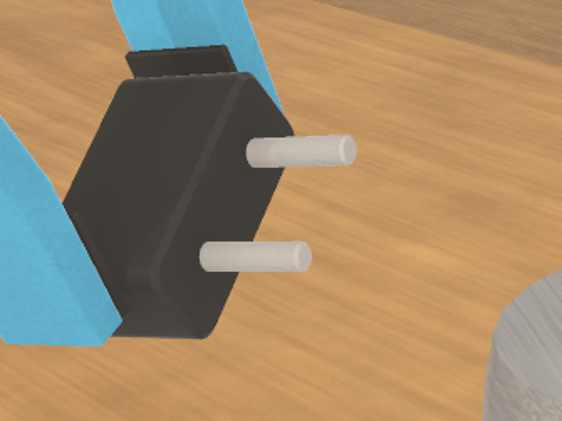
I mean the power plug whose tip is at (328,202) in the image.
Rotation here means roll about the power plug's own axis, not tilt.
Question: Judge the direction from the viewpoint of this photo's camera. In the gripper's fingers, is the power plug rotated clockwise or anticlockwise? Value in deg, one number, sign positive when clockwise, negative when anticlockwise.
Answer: -17
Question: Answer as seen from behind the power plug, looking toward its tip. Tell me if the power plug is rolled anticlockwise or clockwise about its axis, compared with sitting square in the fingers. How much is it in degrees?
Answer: Clockwise, 17°
